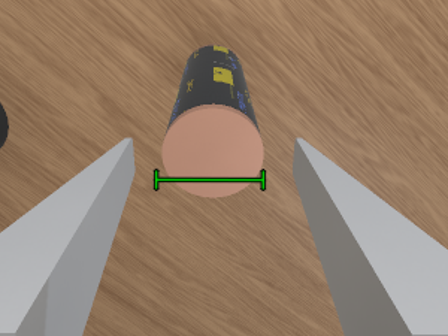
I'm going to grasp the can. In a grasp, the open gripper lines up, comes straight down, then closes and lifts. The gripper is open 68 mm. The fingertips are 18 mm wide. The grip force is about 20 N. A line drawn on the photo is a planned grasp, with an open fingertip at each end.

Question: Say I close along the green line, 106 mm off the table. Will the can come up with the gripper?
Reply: No.
